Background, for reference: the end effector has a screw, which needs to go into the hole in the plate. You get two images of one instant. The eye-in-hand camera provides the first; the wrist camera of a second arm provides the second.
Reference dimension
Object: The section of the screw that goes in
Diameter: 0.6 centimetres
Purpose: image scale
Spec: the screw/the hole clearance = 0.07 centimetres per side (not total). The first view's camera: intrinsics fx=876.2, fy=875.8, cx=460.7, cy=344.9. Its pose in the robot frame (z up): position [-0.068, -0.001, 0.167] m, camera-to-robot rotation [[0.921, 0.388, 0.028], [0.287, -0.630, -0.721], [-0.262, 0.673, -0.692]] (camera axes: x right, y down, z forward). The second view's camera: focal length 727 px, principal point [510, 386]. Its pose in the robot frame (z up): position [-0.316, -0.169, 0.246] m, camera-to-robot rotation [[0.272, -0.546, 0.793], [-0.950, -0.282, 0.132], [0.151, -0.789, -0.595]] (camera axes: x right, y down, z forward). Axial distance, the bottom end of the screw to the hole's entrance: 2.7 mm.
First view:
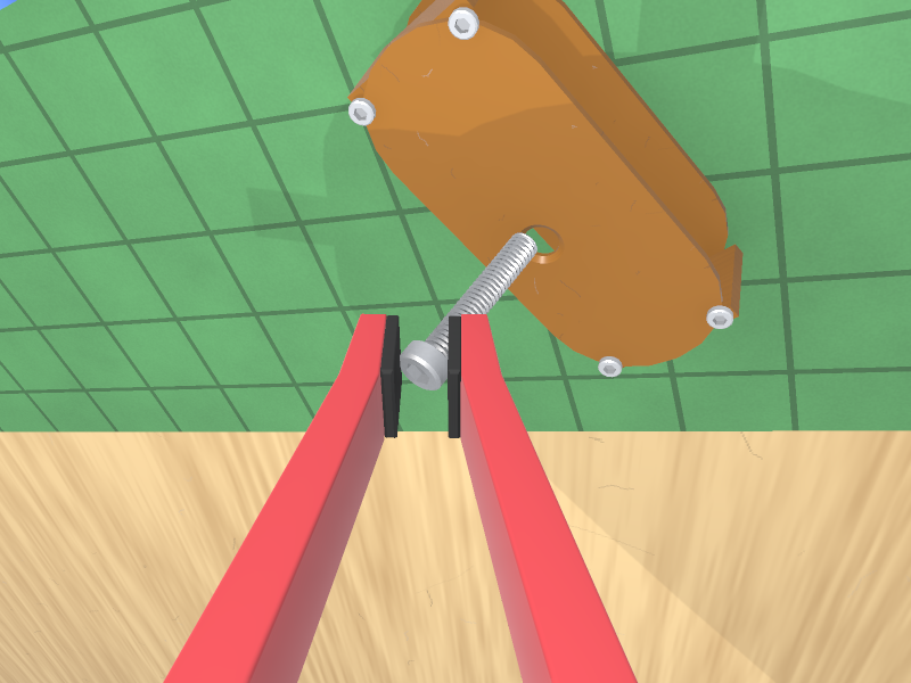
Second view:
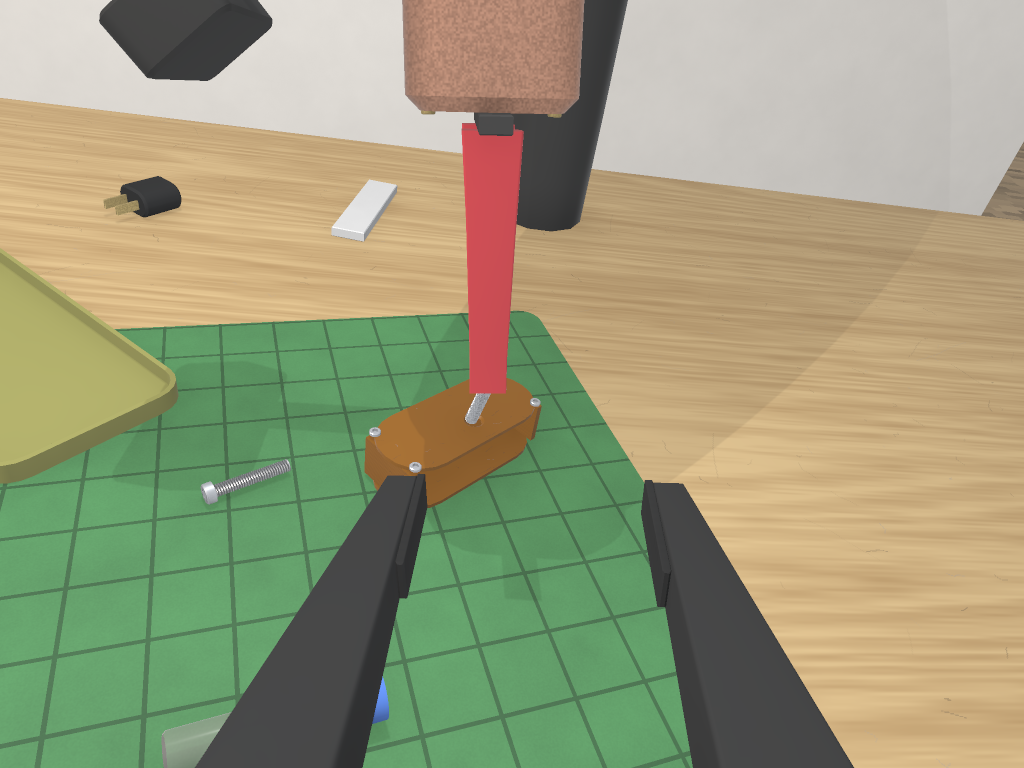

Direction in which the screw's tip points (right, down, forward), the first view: [0.55, -0.68, 0.49]

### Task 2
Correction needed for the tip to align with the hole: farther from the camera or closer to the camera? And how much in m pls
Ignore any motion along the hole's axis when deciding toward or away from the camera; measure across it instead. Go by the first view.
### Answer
Farther, 0.0012 m

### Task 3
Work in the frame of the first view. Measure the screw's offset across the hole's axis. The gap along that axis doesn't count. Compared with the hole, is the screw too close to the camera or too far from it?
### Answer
Too close
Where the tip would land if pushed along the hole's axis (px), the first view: [528, 235]
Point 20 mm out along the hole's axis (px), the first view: [519, 307]
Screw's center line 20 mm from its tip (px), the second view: [482, 396]
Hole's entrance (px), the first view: [540, 244]

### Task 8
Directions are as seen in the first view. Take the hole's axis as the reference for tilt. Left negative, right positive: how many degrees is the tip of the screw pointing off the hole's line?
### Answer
16°
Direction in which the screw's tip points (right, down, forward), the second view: [-0.29, 0.54, 0.79]
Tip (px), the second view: [471, 419]
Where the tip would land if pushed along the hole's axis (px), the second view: [470, 423]
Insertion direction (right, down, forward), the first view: [0.26, -0.67, 0.69]
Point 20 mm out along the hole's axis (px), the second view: [479, 387]
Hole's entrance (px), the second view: [474, 420]

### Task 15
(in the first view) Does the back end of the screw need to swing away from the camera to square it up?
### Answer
No
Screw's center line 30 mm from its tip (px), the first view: [442, 344]
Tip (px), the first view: [525, 243]
